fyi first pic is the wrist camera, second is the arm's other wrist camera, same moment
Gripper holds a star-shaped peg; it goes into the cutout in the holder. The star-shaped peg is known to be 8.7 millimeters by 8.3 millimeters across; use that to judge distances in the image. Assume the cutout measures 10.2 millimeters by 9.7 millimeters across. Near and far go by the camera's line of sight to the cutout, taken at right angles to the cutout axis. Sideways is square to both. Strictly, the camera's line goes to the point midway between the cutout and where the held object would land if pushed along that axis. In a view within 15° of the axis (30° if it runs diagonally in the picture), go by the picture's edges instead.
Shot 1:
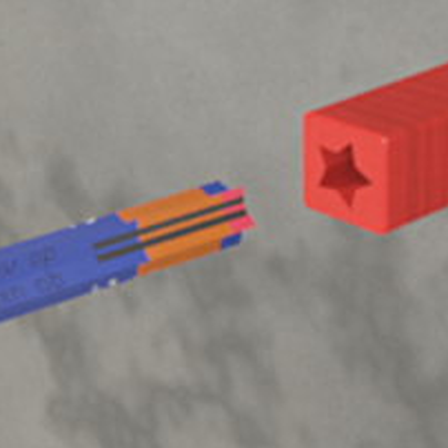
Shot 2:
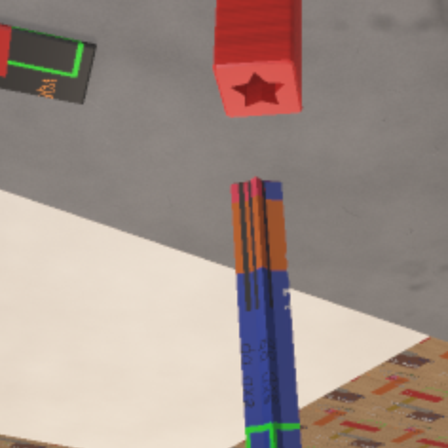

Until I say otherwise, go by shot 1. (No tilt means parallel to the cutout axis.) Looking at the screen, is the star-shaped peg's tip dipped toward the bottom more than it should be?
Yes

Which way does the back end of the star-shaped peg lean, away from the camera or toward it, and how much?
Away from the camera, 11 degrees.

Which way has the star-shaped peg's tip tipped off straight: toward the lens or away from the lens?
Toward the lens, by 11°.

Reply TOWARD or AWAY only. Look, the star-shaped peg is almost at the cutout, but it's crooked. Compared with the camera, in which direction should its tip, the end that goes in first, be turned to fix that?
AWAY

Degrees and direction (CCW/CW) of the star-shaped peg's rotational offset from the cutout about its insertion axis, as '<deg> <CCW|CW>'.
8 CW

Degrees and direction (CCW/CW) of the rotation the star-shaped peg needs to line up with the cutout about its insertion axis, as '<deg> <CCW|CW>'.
8 CCW

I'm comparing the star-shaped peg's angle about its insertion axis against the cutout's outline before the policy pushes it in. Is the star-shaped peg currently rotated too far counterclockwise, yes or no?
No.
